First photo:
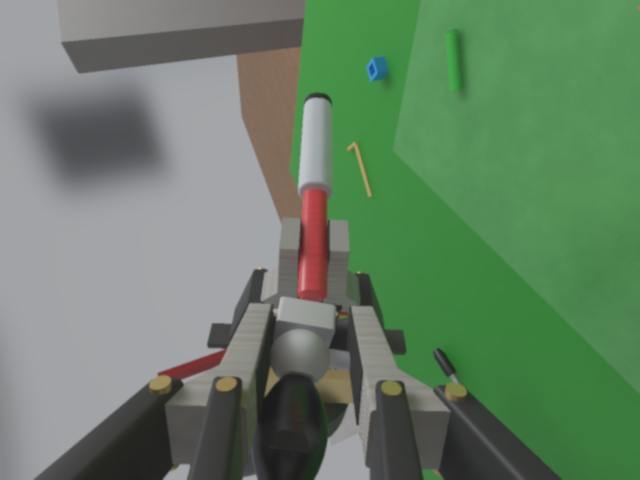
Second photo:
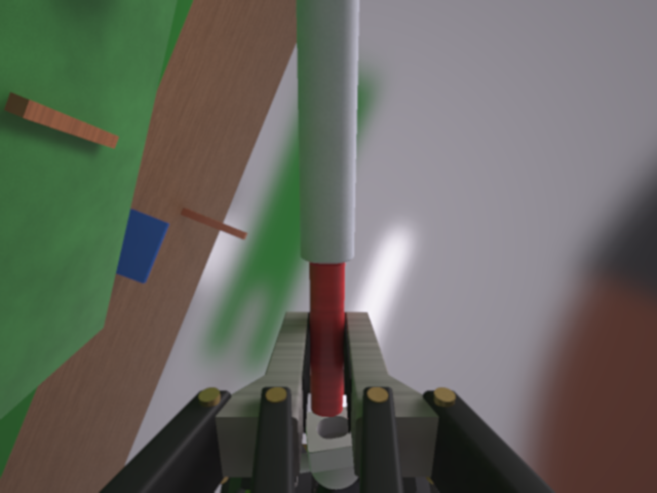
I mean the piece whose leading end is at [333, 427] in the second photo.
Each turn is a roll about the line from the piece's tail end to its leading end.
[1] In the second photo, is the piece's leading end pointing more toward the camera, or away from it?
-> Toward
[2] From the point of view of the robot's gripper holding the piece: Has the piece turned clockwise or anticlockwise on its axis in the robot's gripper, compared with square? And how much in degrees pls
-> 8° clockwise
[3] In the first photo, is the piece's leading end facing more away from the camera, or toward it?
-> Away
